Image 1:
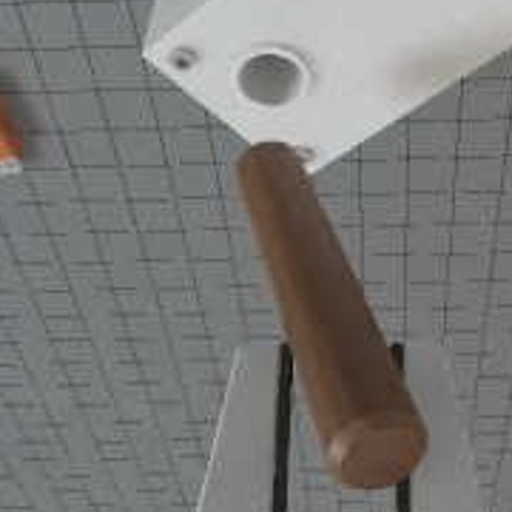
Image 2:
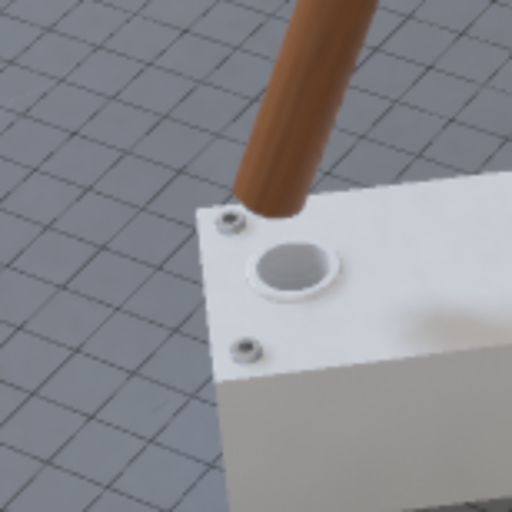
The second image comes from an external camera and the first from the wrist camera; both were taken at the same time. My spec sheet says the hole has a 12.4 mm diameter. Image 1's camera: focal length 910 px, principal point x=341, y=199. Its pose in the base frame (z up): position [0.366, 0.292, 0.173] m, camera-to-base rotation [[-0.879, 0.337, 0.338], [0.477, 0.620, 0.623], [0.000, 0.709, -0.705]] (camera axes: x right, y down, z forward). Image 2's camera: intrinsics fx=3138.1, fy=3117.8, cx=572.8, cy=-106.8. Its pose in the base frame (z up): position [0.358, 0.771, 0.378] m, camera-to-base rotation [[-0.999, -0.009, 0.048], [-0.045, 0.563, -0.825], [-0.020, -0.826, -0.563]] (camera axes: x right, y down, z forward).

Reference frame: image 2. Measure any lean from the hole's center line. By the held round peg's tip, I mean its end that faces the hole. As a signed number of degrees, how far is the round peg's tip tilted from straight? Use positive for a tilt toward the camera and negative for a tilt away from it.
+2.6°
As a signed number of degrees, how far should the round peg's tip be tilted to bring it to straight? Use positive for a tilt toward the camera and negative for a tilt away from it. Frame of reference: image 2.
-2.6°
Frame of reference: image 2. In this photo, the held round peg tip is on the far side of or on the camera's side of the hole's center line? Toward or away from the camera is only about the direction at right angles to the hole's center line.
Camera's side
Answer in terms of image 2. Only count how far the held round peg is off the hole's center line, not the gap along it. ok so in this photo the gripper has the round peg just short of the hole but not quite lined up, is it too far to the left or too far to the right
too far to the left
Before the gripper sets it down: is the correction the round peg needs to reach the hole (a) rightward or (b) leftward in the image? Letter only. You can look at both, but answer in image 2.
a
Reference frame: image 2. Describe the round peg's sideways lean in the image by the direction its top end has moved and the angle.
Right, 20.5°
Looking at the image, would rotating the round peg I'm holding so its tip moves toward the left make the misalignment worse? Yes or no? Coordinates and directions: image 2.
Yes
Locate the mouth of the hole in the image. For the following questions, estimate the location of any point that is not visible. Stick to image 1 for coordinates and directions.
x=270, y=80
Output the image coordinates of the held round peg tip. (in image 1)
x=267, y=167
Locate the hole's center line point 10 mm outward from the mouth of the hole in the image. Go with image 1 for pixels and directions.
x=267, y=114
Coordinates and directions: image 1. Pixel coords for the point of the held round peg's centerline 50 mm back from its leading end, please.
x=334, y=338
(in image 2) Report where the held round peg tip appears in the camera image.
x=266, y=201
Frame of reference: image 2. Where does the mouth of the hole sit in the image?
x=293, y=266
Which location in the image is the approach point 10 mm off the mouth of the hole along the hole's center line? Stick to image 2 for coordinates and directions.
x=289, y=220
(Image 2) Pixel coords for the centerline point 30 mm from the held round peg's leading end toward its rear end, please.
x=319, y=52
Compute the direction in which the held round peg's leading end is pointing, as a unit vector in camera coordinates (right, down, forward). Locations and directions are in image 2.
[-0.32, 0.83, 0.46]
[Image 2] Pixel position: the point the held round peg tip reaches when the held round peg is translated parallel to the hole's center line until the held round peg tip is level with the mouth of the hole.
x=274, y=285
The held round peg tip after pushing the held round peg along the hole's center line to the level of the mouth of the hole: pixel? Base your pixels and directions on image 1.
x=273, y=103
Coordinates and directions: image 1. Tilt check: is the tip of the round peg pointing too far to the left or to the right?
left
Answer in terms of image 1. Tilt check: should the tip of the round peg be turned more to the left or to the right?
right
